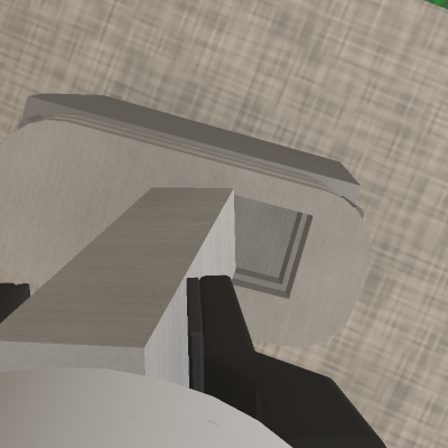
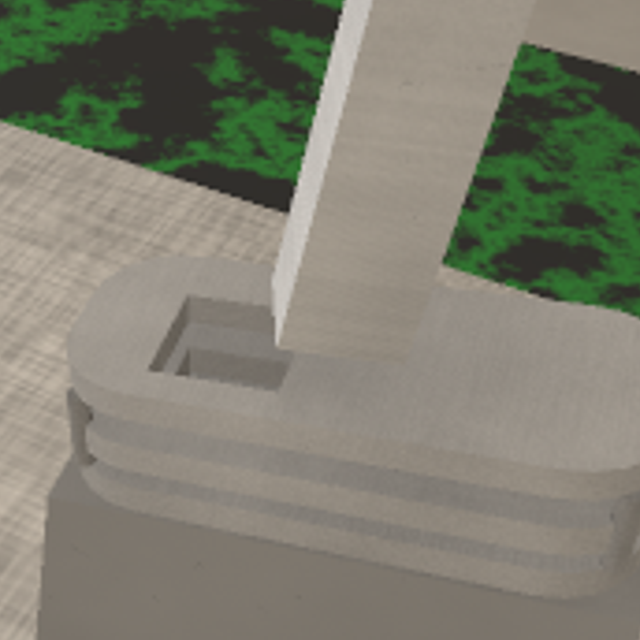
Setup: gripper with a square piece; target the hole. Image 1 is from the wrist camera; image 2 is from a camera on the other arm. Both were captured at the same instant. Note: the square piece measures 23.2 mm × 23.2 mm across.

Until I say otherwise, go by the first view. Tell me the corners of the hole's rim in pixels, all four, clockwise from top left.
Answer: [227, 193], [313, 215], [288, 299], [204, 277]

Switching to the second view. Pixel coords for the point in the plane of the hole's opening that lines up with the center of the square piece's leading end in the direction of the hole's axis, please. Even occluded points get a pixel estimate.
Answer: [333, 365]

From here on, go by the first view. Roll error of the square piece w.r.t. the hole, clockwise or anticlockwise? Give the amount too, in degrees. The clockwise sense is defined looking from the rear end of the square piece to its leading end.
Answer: 17 deg anticlockwise

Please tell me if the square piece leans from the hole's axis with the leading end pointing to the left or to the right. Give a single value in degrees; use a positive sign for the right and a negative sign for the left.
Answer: 12

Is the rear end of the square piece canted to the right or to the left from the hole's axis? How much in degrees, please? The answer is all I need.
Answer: 12 deg left

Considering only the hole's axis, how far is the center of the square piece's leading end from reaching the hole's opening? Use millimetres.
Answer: 11 mm

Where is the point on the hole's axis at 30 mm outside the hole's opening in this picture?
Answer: [272, 276]

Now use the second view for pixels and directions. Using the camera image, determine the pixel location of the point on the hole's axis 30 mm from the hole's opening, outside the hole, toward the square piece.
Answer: [229, 213]

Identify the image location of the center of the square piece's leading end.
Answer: [335, 321]

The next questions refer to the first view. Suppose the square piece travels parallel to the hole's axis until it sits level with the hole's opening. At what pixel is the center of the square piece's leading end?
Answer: [192, 220]

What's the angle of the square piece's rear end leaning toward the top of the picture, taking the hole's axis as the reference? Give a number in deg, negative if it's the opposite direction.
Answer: -3

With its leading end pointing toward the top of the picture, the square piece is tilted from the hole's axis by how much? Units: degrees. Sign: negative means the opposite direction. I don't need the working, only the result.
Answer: 3

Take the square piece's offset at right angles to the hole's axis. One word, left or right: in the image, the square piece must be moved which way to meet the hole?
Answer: right

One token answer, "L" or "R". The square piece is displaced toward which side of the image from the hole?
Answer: L

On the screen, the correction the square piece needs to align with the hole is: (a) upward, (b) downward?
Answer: (b) downward

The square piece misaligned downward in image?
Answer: No

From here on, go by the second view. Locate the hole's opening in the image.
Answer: [230, 341]

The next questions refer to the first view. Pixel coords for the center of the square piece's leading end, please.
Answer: [193, 228]

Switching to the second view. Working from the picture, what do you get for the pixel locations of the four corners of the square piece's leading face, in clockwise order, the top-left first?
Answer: [272, 279], [391, 295], [404, 365], [276, 348]

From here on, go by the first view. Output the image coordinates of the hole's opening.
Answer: [258, 246]

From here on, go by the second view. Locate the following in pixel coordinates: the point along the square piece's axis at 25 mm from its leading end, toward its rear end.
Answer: [371, 205]

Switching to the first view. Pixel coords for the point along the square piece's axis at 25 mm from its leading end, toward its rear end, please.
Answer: [175, 255]

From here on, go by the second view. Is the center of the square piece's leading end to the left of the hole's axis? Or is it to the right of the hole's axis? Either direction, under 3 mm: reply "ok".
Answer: Right

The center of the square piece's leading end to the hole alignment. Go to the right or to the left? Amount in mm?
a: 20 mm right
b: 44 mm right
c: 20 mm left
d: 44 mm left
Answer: c

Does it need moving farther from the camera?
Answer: Yes.

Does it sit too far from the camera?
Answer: No.
